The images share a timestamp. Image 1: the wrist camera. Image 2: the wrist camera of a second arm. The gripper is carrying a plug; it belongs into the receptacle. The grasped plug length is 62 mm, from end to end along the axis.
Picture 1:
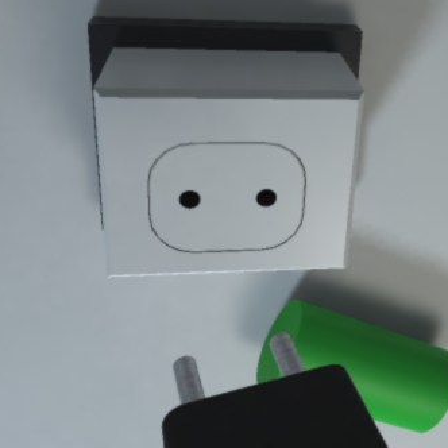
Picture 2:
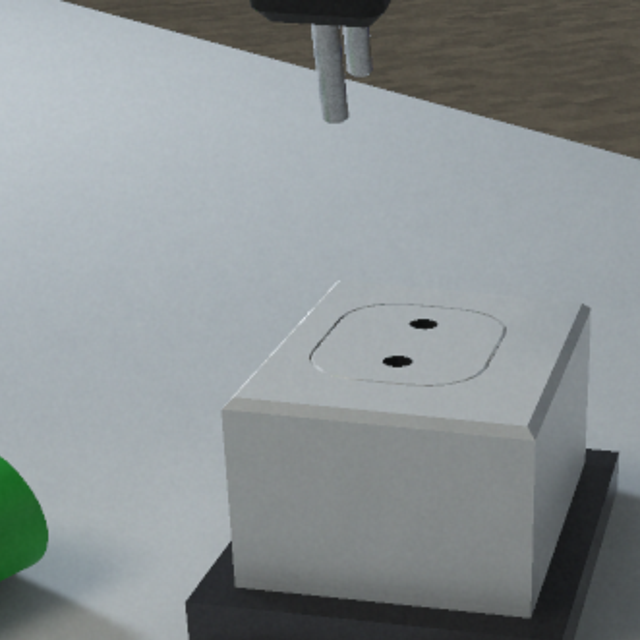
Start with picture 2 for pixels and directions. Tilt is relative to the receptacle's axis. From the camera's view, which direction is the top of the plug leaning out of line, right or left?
Left

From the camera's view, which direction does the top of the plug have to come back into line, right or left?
Right

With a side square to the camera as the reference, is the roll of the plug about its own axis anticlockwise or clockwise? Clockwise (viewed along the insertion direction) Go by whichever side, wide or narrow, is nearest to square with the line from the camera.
Clockwise

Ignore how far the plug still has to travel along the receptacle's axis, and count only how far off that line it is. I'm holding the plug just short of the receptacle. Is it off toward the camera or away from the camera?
It's off away from the camera.

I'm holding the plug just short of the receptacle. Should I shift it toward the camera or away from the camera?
I should shift it toward the camera.

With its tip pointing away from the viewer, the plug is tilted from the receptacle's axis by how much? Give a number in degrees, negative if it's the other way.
+11

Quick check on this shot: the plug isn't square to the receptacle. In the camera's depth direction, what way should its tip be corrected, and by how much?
Toward the camera, 11°

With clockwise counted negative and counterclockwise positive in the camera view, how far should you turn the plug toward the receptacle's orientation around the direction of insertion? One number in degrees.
-3°

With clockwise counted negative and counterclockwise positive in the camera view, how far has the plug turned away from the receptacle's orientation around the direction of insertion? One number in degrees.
+3°
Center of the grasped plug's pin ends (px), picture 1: [232, 350]
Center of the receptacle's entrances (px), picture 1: [228, 198]
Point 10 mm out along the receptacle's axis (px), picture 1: [229, 219]
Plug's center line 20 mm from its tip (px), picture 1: [260, 430]
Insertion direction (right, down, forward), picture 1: [-0.17, -0.38, 0.91]
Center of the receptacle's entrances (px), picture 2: [411, 342]
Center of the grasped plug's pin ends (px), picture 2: [348, 95]
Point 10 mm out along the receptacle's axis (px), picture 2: [410, 289]
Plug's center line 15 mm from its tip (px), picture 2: [339, 7]
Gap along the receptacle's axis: 43.1 mm
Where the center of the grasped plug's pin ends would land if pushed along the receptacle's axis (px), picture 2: [356, 336]
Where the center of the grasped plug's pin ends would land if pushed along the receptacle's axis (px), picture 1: [227, 233]

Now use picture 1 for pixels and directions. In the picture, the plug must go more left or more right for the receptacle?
More right

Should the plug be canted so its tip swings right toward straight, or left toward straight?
Right

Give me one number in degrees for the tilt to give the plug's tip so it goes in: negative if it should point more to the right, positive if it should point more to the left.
-12°
